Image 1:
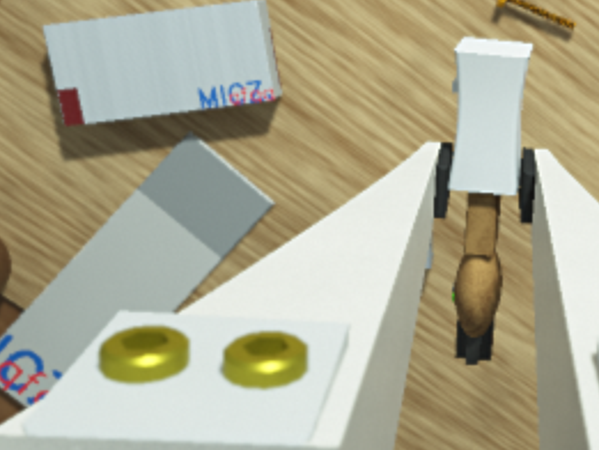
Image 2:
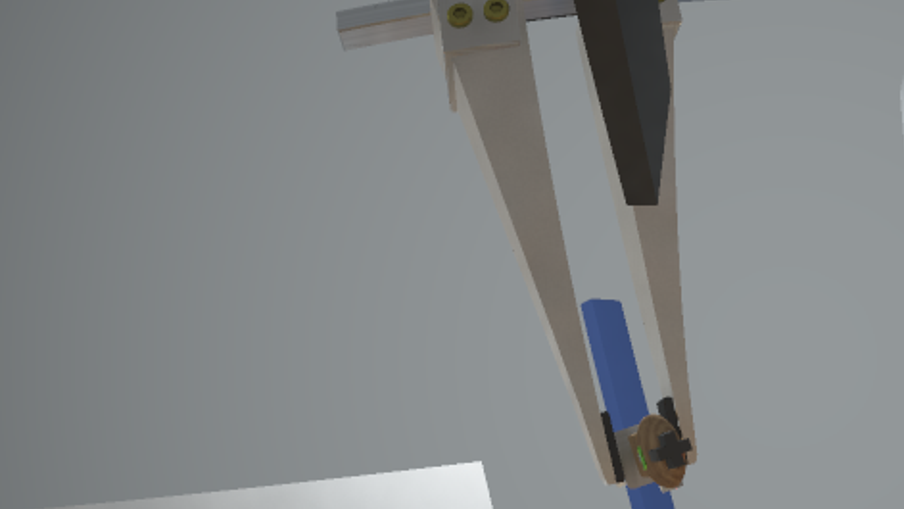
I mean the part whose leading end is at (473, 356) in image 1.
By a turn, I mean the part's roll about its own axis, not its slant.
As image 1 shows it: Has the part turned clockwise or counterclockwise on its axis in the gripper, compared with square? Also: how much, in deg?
5° clockwise
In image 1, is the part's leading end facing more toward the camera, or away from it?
Away
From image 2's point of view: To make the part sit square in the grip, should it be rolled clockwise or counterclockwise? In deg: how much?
5° clockwise
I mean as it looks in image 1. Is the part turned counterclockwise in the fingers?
No
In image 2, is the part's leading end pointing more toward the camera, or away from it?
Toward
